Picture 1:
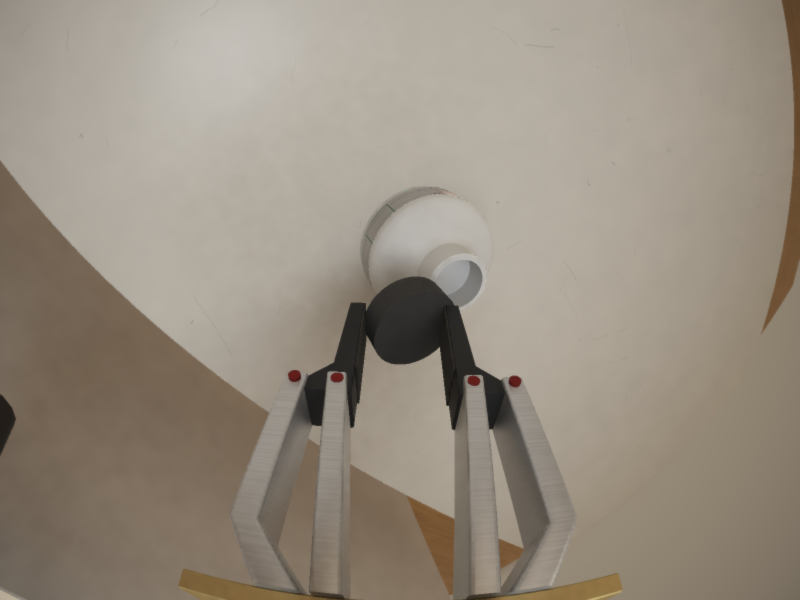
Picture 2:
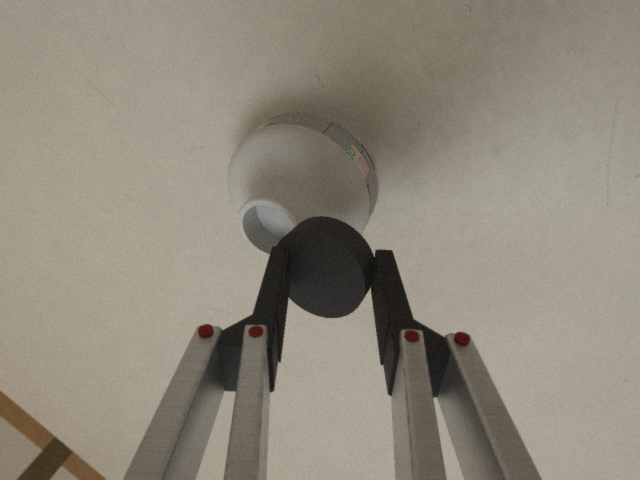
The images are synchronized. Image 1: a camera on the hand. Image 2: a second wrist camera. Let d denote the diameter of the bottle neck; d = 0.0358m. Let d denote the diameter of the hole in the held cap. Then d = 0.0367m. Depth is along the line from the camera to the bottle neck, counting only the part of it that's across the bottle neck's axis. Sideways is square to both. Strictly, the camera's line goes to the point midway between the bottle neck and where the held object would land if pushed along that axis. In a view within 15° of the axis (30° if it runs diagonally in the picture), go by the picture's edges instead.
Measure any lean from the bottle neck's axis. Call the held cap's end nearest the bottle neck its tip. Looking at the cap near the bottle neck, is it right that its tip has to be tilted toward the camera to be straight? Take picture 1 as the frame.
No

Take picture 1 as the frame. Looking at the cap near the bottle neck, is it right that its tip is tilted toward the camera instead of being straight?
Yes

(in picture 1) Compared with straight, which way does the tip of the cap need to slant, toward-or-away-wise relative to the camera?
Away from the camera

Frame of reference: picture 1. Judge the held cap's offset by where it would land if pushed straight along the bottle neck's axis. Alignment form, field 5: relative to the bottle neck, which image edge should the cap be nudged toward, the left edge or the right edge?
Right edge

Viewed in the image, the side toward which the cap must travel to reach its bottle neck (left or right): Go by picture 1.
Right
